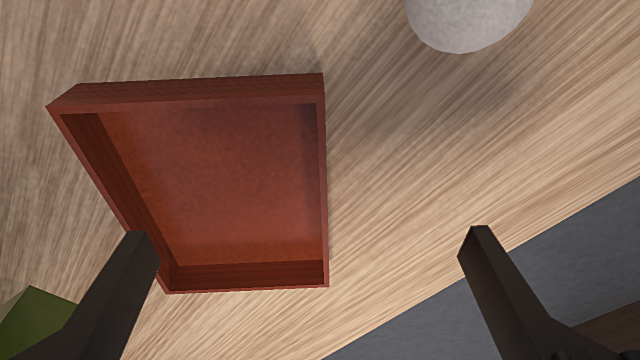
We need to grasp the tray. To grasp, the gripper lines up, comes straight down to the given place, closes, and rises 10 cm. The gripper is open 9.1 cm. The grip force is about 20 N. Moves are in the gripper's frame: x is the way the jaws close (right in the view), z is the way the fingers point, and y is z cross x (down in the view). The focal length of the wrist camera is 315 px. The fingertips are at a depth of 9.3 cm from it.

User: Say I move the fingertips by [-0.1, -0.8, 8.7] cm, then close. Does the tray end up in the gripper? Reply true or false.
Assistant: false

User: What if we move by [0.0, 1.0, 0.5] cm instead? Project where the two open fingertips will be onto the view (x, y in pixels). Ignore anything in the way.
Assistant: [170, 253] and [447, 249]

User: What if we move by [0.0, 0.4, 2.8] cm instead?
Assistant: [186, 193] and [431, 191]
